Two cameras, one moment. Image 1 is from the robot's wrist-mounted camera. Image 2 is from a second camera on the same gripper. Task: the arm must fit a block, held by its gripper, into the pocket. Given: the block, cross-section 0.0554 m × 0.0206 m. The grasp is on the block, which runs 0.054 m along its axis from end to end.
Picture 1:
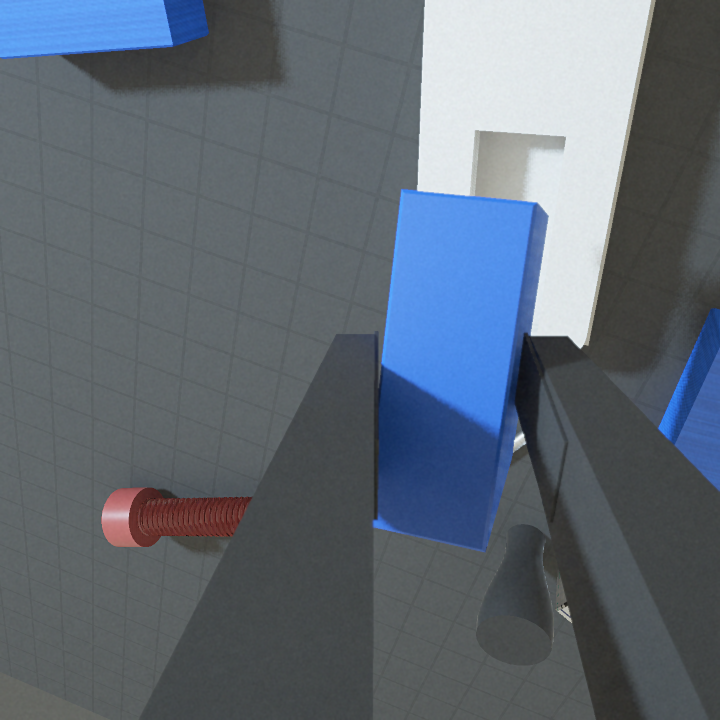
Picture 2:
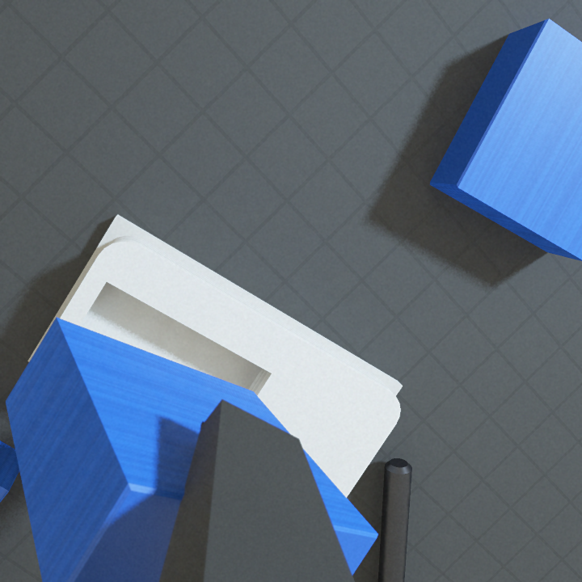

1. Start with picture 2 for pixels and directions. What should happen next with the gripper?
Tilt the block's rear end 20.8° to the left and 8.8° nearer to the camera, pivoting on its leading end. Shift the block 6.8 mm to the right and 3.9 mm further from the camera. Then guide it straight in.
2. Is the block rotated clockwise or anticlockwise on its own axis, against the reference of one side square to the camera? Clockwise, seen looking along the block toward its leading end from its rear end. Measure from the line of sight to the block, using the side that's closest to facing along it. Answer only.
anticlockwise
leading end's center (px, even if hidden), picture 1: [484, 333]
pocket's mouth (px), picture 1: [507, 241]
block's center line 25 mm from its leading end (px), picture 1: [469, 348]
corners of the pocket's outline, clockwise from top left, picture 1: [474, 129], [566, 136], [536, 339], [458, 328]
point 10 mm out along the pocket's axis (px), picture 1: [503, 256]
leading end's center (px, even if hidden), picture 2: [143, 394]
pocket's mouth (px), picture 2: [173, 360]
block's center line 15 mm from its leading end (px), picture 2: [164, 430]
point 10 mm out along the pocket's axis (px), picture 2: [173, 371]
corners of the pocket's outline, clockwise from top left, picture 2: [106, 281], [271, 373], [234, 431], [67, 345]
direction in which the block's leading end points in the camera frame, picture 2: [-0.50, -0.36, 0.78]
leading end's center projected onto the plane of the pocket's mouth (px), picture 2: [151, 346]
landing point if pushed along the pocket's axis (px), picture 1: [502, 268]
